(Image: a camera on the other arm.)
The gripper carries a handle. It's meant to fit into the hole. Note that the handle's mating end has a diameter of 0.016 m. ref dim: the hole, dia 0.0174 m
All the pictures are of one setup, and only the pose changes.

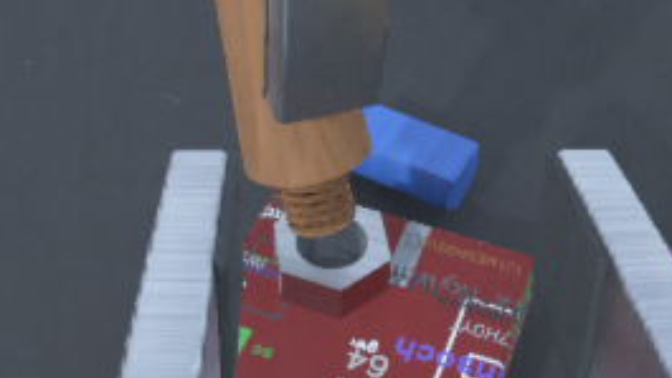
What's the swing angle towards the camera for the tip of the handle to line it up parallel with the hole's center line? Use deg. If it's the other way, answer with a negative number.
-18

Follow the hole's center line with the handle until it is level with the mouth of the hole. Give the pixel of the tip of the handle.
(322, 262)

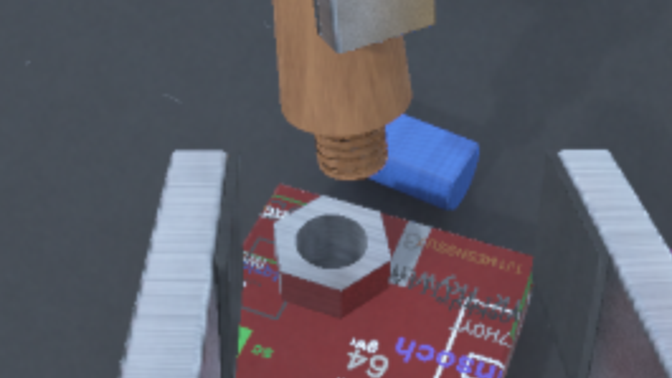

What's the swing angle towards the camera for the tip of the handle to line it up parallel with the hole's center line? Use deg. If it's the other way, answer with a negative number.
-9

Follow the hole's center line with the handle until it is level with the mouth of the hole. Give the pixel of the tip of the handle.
(351, 234)

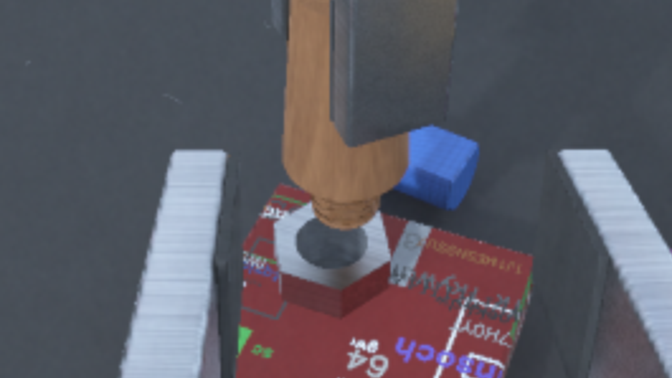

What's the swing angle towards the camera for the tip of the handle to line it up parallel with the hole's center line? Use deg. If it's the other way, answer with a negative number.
0

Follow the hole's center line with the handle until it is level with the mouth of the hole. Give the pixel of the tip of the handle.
(344, 236)

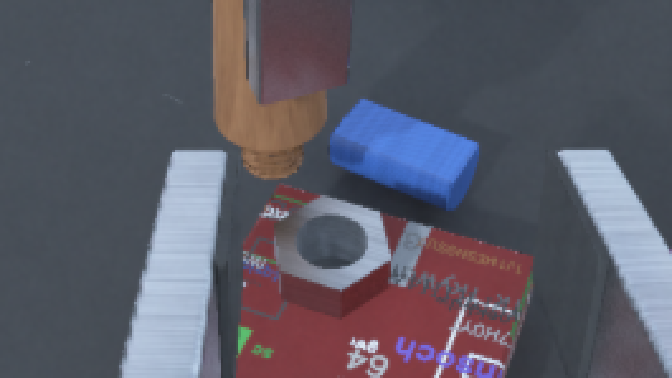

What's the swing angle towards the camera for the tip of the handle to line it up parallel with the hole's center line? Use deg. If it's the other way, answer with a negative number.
0

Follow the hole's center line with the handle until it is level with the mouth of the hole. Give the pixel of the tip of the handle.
(272, 159)

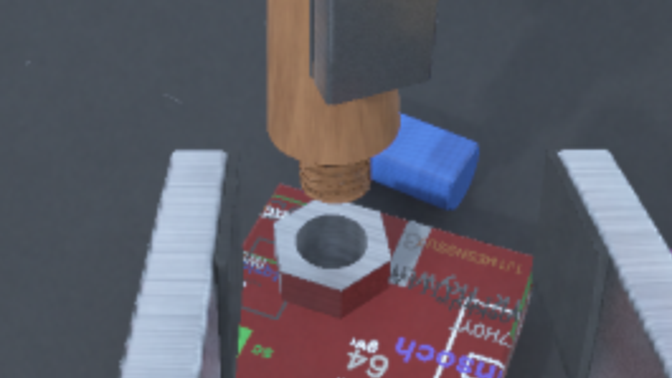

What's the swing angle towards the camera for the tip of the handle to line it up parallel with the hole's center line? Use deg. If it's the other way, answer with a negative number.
-5

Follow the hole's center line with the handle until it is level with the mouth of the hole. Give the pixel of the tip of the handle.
(334, 247)

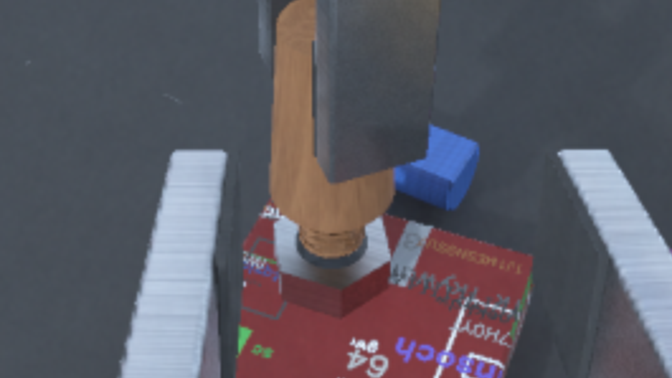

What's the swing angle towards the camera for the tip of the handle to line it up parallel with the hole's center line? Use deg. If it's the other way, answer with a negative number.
0

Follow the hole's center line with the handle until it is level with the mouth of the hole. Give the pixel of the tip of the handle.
(331, 241)

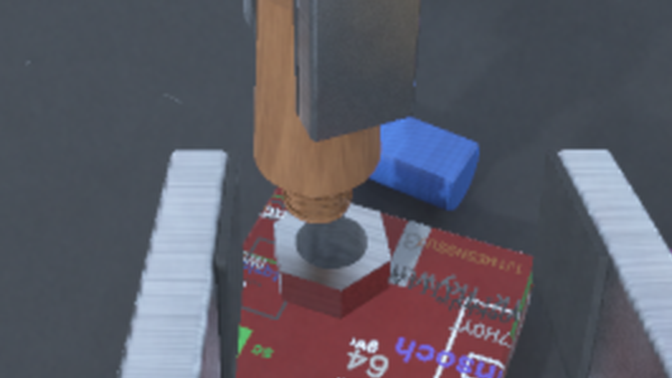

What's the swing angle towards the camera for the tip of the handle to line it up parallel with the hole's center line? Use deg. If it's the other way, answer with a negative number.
0

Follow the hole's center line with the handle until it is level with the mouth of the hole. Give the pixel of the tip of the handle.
(317, 234)

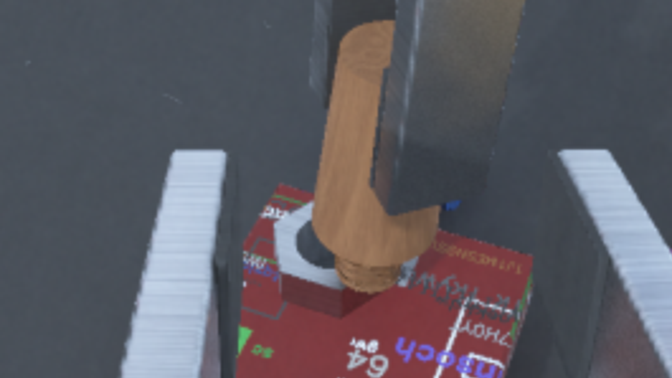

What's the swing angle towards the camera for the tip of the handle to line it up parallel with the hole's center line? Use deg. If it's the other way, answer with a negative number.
-2

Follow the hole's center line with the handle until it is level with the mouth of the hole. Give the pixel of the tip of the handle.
(367, 270)
